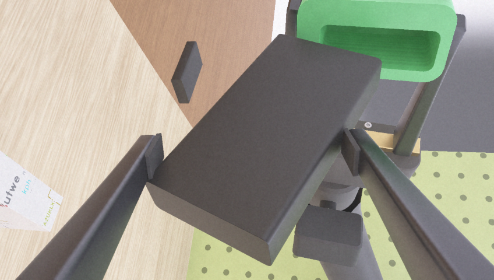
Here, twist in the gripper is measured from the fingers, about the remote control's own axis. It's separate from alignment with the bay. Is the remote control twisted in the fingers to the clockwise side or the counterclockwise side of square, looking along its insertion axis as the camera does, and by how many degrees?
the counterclockwise side, 5.5 degrees
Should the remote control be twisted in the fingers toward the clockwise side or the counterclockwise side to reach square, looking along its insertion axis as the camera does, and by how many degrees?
the clockwise side, 5.5 degrees
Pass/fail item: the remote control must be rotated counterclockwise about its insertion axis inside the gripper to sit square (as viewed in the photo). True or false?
False
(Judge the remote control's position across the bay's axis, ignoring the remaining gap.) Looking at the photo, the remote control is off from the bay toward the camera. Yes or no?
No
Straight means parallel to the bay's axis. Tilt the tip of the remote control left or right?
Left
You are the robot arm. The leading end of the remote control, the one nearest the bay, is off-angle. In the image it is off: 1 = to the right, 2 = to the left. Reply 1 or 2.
1
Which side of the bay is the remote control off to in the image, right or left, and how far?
Left, 19.8 mm
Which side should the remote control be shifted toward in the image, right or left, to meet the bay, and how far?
Right, 19.8 mm
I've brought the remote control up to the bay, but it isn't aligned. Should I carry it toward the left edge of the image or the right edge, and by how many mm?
The right edge, 19.8 mm
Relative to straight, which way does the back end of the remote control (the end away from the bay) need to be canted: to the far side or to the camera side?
Camera side
